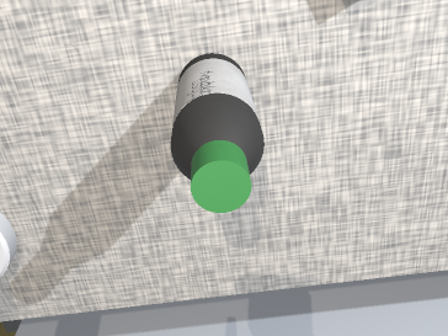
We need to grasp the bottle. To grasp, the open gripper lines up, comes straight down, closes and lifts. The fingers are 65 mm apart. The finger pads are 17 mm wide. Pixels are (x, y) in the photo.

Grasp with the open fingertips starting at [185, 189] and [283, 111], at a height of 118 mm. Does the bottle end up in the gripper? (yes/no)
yes
